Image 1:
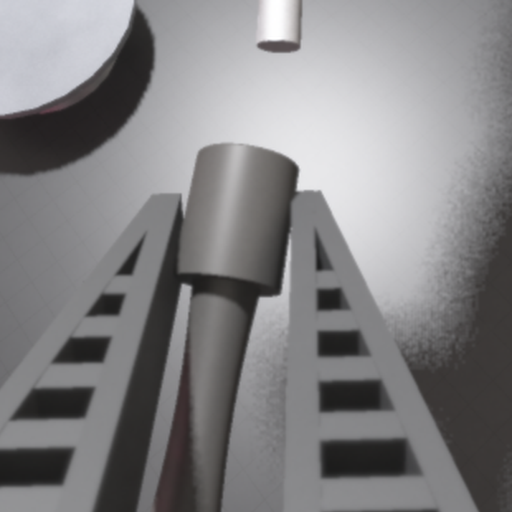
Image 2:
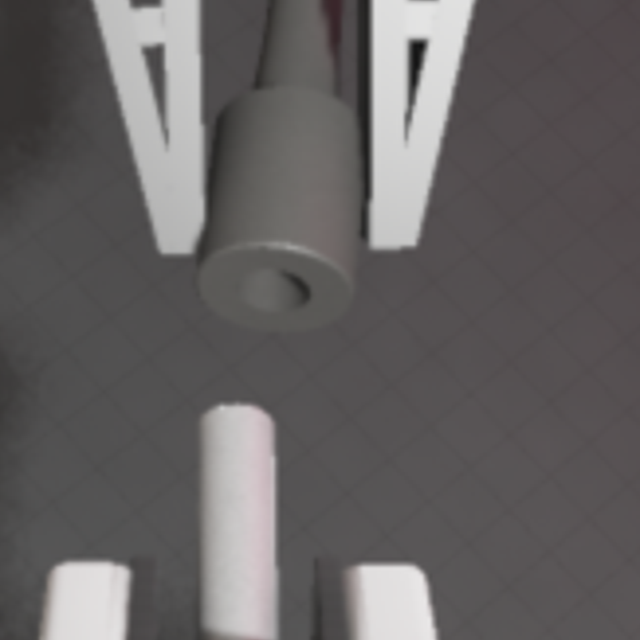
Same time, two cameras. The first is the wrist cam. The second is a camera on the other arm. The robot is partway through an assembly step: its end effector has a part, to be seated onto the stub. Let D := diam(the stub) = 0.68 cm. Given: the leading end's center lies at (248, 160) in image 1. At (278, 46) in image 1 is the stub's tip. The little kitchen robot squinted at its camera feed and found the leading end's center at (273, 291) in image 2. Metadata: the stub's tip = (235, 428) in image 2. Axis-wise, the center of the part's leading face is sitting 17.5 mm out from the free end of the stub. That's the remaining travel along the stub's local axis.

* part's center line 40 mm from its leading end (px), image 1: (195, 461)
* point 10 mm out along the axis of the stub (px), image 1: (275, 110)
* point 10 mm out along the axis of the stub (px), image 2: (235, 343)
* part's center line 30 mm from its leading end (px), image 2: (301, 41)
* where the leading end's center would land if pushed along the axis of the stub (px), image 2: (276, 437)
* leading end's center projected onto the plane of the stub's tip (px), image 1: (254, 48)
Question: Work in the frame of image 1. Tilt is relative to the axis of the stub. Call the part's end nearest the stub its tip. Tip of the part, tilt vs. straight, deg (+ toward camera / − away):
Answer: -8°
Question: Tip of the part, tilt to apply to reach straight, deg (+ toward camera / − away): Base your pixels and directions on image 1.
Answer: 8°
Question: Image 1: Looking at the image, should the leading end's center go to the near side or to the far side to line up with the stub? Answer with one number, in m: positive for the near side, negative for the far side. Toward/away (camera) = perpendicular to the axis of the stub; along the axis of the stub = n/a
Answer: 0.002
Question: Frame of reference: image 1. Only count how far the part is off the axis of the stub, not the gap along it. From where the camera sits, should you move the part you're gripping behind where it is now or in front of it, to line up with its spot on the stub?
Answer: In front
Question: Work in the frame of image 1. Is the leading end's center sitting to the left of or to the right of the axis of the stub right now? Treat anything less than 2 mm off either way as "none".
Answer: left
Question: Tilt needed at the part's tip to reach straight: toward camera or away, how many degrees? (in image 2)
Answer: Toward, 9°
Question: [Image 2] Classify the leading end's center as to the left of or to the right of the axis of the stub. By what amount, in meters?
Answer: right, 0.004 m
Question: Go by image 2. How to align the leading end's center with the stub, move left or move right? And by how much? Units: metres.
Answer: left, 0.004 m
